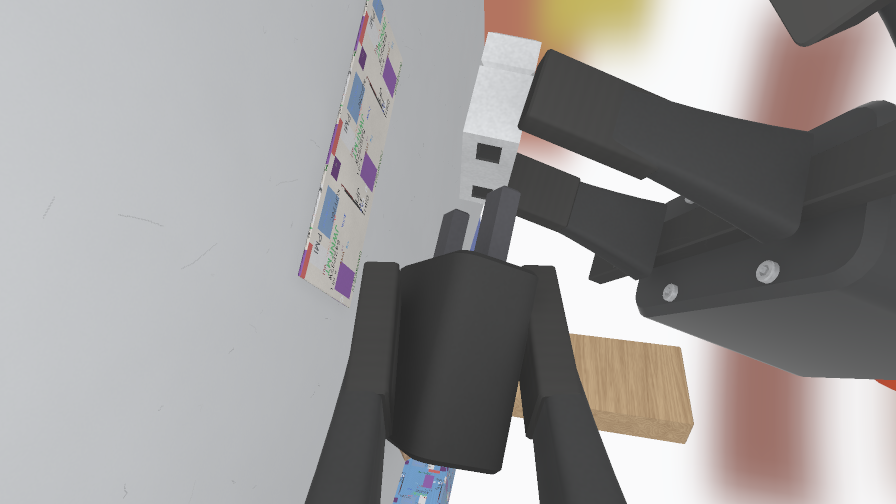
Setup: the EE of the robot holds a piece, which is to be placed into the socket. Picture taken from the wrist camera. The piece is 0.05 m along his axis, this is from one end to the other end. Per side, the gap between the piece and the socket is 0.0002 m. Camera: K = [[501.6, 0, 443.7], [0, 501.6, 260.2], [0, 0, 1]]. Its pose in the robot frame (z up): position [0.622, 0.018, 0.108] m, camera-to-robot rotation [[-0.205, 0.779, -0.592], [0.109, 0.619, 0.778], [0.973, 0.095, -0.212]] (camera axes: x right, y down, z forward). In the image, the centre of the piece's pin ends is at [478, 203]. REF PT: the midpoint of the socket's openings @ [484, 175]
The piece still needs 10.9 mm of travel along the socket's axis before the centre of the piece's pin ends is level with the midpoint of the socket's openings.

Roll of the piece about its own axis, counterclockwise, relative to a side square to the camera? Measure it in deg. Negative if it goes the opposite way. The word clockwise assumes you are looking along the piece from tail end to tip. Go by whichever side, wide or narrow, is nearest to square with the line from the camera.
-23.3

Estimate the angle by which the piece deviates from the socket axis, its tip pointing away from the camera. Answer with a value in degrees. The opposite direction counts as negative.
-2.6

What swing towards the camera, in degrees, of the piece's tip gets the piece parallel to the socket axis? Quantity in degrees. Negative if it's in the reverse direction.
-2.6

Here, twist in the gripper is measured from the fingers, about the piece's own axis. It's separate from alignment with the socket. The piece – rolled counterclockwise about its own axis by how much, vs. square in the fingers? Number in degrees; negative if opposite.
-22.4

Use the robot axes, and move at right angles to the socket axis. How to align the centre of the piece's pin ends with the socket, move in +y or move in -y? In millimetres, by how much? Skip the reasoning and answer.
8 mm +y

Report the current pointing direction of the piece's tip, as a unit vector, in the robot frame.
[-0.91, -0.40, 0.09]

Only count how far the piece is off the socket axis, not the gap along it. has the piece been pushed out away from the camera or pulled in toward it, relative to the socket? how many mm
pulled in toward the camera, 9 mm

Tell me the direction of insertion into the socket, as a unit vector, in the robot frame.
[-0.93, -0.36, 0.08]

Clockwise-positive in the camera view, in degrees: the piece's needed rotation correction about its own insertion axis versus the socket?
-25.0°

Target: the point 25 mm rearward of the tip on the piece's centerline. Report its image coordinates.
[452, 316]

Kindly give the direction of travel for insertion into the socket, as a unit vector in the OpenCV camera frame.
[0.23, -0.94, 0.25]

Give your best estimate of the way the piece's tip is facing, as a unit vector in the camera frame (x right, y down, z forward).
[0.23, -0.95, 0.21]

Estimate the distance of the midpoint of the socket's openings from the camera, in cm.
12.1 cm

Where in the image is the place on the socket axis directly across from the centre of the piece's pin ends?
[475, 217]

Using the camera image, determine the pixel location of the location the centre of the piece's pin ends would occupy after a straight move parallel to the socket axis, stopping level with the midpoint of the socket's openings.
[489, 157]

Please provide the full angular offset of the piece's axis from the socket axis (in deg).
2.6

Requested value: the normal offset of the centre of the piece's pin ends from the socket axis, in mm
9
